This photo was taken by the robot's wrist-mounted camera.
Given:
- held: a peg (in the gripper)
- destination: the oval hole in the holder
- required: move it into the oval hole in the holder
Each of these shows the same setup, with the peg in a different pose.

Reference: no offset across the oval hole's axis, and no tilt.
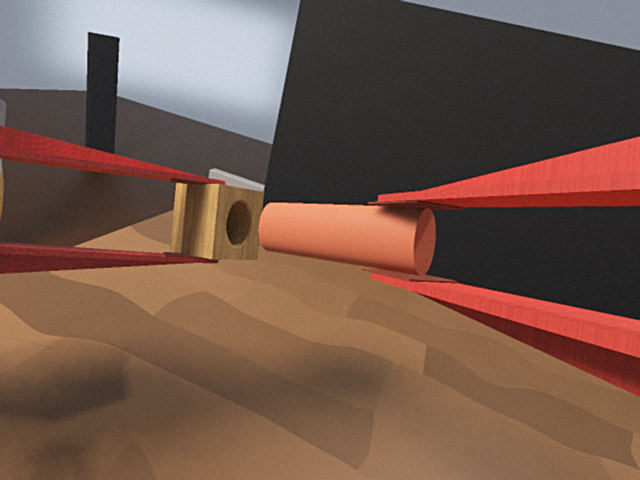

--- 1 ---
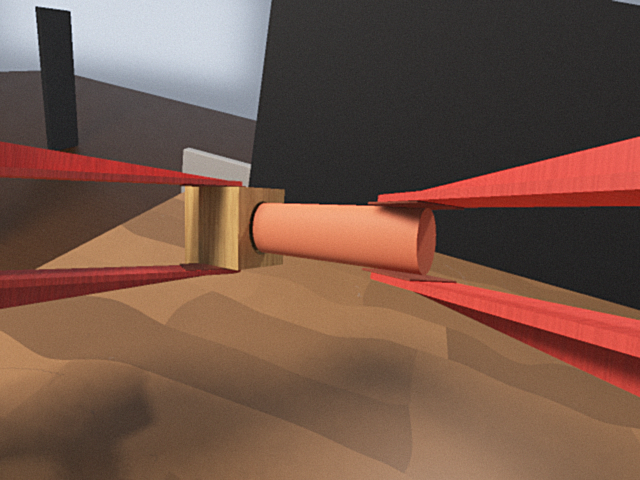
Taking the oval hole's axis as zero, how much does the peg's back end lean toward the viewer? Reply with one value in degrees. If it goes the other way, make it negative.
0
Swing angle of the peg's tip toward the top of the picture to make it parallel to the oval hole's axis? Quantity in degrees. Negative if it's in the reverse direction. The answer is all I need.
0
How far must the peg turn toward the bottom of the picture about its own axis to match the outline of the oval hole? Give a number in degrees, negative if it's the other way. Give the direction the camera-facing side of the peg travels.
0
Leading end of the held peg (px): [264, 228]
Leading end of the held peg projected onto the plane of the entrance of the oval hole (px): [262, 227]

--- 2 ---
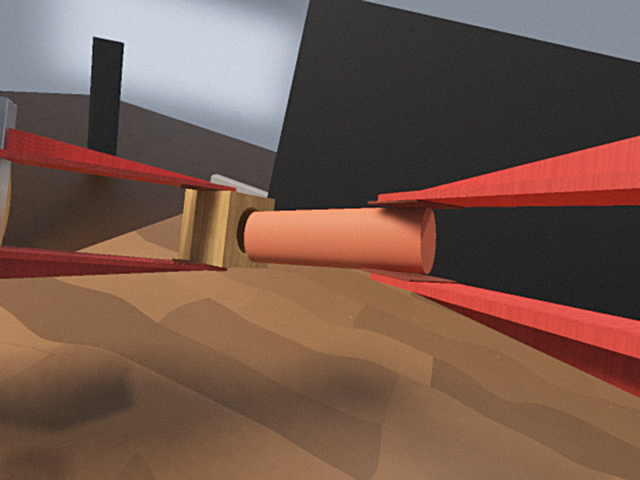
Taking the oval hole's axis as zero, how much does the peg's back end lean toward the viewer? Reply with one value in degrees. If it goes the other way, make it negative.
-8
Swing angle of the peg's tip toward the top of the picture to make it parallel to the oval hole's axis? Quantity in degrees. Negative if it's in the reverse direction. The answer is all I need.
4
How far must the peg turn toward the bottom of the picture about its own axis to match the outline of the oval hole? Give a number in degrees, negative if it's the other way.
-1
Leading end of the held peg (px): [255, 237]
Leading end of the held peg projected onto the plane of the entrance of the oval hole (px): [231, 234]

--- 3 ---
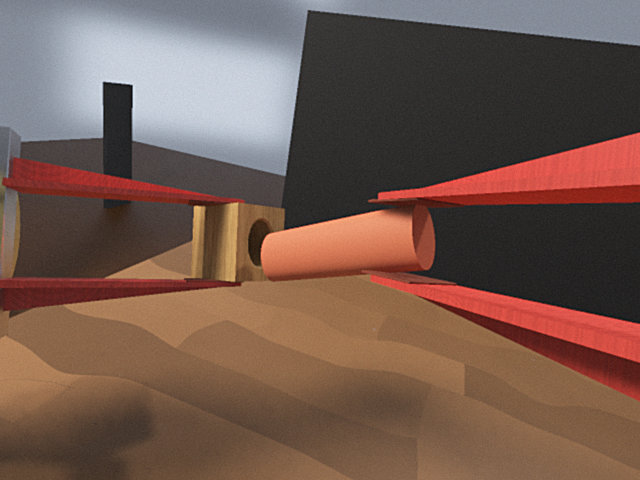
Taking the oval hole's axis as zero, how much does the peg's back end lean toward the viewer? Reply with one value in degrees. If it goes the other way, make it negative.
-1
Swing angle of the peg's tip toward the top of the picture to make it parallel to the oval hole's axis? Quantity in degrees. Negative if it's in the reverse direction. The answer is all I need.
6
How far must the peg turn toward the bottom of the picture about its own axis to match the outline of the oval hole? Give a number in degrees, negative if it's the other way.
0
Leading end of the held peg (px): [273, 257]
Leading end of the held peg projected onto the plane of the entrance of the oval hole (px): [261, 257]

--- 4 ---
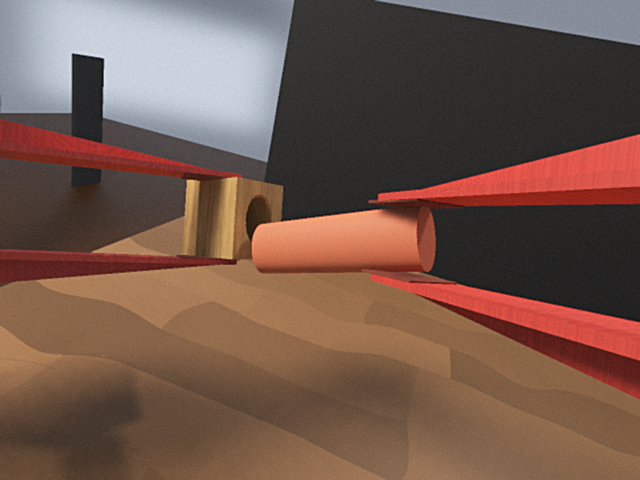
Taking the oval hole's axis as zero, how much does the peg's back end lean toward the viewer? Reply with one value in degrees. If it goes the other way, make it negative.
-2
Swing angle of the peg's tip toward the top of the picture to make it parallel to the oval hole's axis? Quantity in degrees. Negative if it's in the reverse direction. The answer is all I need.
5
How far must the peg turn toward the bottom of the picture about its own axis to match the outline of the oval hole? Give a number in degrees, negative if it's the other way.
0
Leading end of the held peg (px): [263, 248]
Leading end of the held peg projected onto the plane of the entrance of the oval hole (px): [256, 248]

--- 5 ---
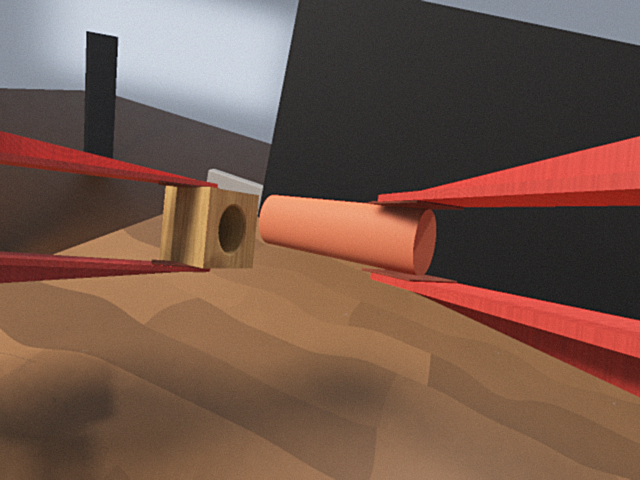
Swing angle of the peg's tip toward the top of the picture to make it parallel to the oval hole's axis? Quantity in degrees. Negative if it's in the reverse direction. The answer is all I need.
-3
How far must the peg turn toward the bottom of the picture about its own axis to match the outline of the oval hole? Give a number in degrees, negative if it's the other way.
0
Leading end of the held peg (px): [271, 219]
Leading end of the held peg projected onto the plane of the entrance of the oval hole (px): [251, 218]

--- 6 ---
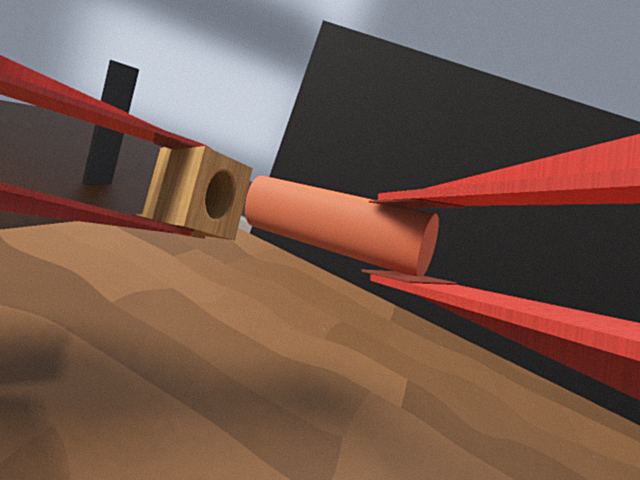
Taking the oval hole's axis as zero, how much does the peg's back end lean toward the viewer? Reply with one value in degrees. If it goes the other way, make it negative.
-8
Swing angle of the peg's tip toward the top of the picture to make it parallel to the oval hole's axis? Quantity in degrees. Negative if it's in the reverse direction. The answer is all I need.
-10
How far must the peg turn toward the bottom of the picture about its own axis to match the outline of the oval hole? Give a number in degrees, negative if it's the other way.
-10
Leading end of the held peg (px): [257, 201]
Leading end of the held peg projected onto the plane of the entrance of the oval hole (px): [233, 200]

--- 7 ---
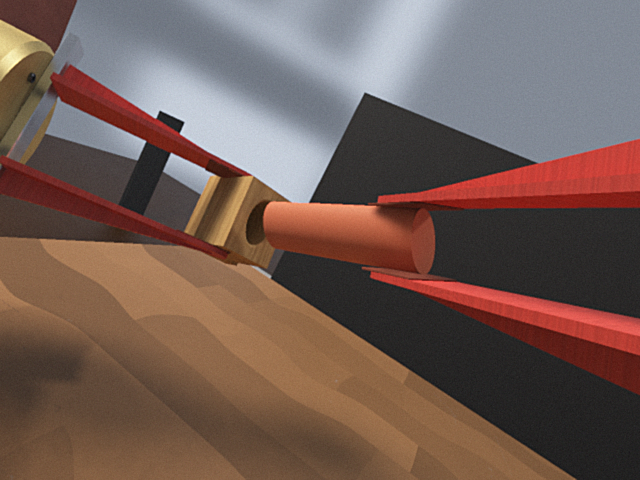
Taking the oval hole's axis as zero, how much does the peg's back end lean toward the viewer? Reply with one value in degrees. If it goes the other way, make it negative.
0
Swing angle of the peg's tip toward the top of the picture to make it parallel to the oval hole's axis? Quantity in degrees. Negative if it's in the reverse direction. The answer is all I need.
-2
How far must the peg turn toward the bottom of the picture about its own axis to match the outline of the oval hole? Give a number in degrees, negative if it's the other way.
-40
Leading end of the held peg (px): [275, 225]
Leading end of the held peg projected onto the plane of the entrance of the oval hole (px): [263, 224]
